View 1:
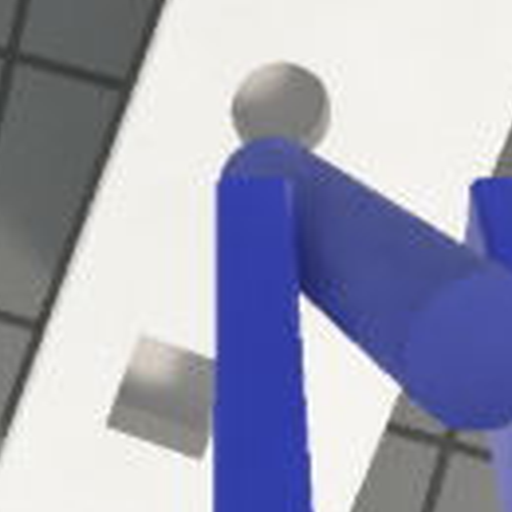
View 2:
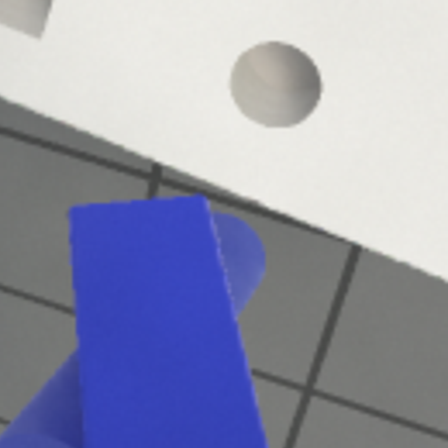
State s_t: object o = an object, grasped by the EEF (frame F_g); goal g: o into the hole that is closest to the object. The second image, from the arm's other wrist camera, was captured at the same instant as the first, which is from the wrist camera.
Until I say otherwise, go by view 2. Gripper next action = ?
Tilt the object's rear end 5° right and 10° farther from the camera, pivoting on its tip. Move the object 2 mm left and 2 mm closer to the camera. Then slide it straight in.

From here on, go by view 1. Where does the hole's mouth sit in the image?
(281, 112)

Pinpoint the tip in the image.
(270, 189)

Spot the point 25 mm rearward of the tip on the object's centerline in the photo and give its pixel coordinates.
(340, 243)

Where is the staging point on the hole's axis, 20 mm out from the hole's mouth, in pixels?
(287, 138)

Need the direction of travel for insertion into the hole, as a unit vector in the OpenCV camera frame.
[0.00, -0.23, 0.97]

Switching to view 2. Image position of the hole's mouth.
(275, 85)

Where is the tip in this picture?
(217, 258)

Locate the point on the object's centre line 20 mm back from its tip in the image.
(170, 321)

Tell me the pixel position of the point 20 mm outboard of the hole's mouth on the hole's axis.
(242, 153)

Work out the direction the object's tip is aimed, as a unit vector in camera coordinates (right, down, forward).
[0.34, -0.35, 0.87]

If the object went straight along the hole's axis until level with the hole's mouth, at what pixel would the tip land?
(288, 104)

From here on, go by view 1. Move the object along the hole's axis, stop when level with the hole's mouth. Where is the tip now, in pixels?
(260, 126)

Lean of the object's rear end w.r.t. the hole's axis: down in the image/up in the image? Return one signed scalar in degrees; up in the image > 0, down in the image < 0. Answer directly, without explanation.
0
